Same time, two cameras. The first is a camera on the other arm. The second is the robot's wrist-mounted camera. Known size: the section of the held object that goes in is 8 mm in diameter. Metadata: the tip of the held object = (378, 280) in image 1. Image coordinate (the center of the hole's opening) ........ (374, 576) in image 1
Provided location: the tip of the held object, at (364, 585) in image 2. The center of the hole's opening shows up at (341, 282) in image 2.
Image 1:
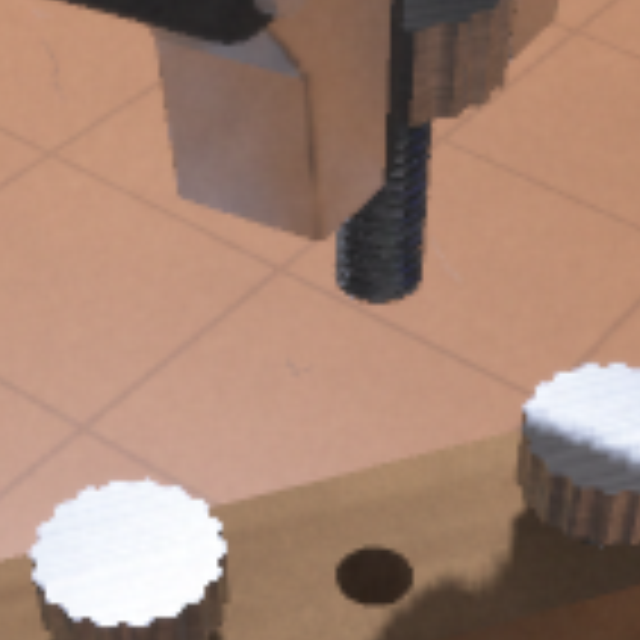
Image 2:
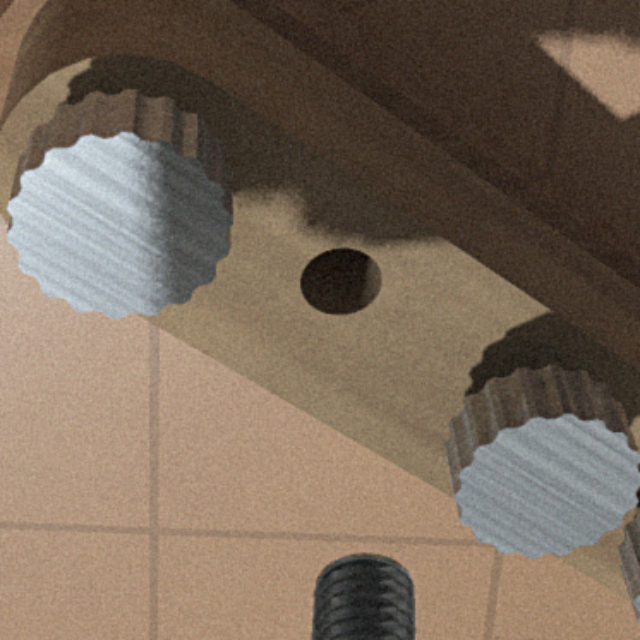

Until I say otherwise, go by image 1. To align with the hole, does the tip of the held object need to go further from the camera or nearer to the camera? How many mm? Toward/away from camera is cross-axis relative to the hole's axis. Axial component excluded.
1 mm nearer

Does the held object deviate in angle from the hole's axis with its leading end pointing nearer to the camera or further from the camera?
Nearer
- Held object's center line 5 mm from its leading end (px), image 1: (380, 231)
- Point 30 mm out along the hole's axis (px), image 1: (381, 366)
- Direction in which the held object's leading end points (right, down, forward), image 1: [0.03, 0.71, 0.71]
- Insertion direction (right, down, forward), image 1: [0.05, 0.64, 0.77]
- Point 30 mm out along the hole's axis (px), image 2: (366, 492)
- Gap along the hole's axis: 39 mm
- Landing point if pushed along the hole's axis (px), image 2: (332, 291)
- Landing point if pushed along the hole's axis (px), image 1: (370, 566)

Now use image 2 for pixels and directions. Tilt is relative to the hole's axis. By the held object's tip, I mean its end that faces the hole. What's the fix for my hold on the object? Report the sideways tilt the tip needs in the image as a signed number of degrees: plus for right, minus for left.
-5°

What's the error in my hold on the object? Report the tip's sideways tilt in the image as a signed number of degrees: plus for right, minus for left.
5°

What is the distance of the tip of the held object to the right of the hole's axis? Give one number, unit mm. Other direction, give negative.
-1

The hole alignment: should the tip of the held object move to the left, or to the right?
Right
